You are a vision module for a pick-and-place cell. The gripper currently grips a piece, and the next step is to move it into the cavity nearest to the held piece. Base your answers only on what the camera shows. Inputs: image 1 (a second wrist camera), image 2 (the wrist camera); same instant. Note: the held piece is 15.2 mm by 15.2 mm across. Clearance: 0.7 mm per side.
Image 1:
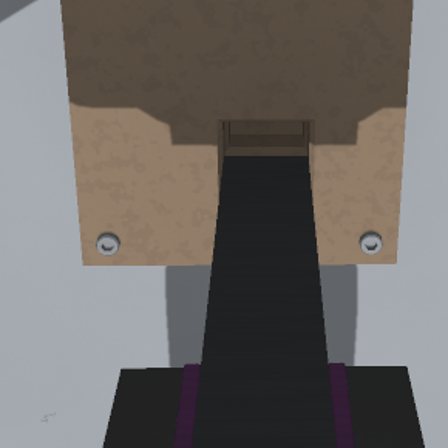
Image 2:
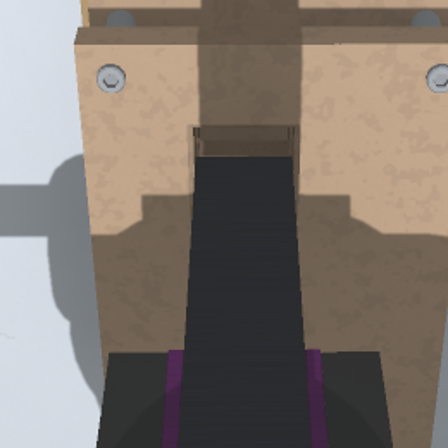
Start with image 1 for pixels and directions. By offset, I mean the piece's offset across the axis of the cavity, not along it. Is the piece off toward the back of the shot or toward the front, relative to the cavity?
Toward the back

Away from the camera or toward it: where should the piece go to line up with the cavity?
Toward it

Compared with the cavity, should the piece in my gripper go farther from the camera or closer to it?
It should go closer to the camera.
